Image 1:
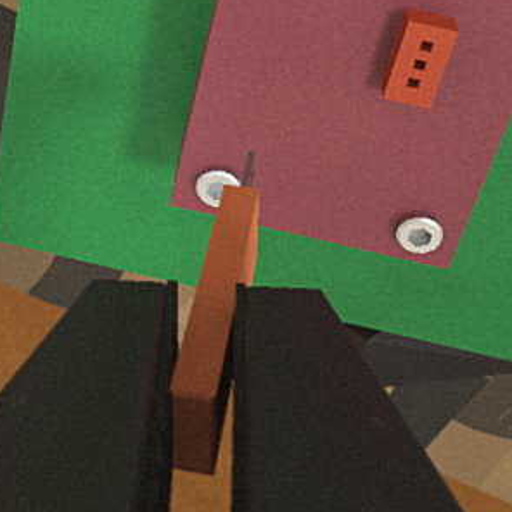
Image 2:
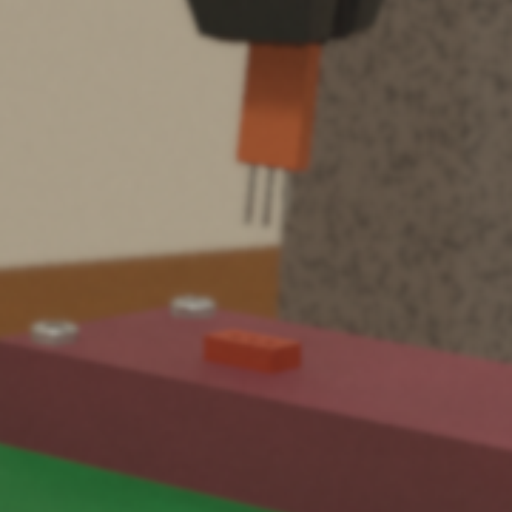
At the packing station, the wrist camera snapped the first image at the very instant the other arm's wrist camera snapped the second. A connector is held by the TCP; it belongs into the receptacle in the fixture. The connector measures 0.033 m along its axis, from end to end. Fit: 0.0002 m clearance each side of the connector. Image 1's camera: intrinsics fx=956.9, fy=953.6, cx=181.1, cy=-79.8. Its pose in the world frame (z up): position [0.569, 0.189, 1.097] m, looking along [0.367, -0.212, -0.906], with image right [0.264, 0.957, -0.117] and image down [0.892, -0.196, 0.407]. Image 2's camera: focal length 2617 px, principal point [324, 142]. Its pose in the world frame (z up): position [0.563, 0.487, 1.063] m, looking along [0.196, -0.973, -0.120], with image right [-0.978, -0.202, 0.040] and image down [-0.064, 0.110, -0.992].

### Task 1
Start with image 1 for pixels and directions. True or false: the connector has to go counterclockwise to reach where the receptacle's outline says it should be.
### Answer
False.
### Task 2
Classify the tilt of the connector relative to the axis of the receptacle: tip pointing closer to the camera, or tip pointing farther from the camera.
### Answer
Farther
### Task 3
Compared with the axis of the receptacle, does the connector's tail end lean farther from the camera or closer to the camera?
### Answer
Closer
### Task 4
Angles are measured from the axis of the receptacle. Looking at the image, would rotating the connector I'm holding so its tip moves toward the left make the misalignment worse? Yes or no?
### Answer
No
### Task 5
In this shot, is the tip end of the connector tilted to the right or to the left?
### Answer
It's tilted to the right.
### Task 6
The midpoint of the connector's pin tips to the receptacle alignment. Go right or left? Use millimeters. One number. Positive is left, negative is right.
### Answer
-19.1
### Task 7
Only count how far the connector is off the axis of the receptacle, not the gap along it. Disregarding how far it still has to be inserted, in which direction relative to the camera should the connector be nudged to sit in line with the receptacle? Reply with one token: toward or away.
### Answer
toward
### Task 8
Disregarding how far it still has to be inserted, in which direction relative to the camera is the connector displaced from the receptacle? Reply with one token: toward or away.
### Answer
away
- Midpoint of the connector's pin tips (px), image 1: [251, 173]
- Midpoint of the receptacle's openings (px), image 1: [419, 65]
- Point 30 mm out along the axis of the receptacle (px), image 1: [458, 257]
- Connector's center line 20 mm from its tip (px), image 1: [220, 308]
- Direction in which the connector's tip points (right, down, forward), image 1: [0.20, -0.37, 0.91]
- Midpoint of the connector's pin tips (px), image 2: [265, 227]
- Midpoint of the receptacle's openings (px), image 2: [252, 338]
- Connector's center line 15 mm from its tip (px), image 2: [277, 109]
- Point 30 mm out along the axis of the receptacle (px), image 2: [262, 88]
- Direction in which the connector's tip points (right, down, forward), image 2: [-0.11, 0.99, 0.05]
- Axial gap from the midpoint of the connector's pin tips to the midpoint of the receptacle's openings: 10.3 mm
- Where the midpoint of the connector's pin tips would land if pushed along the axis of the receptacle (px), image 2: [262, 307]
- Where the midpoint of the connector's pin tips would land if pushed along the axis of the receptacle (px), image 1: [255, 117]
